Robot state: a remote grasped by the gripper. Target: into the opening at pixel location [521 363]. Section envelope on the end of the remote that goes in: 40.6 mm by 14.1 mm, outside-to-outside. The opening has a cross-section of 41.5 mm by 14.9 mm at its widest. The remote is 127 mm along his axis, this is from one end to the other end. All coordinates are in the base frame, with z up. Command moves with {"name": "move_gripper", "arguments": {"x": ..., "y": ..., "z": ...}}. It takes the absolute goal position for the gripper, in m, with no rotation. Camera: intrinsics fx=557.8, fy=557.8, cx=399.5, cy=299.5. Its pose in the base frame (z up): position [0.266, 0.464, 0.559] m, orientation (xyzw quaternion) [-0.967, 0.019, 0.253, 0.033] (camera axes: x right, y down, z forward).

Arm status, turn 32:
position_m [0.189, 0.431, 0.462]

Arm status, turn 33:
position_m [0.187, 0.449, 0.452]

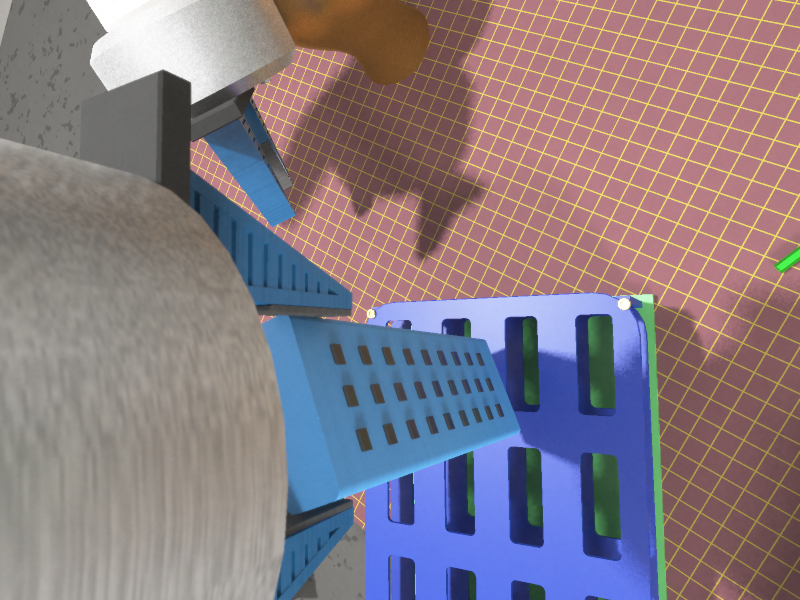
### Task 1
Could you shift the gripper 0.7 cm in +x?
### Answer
{"name": "move_gripper", "arguments": {"x": 0.194, "y": 0.449, "z": 0.452}}
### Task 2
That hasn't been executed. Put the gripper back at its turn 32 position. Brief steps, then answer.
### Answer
Now at [0.187, 0.449, 0.452]
Move by [0.002, -0.018, 0.010]
x: 0.187 + 0.002 = 0.189
y: 0.449 - 0.018 = 0.431
z: 0.452 + 0.010 = 0.462
So: {"name": "move_gripper", "arguments": {"x": 0.189, "y": 0.431, "z": 0.462}}
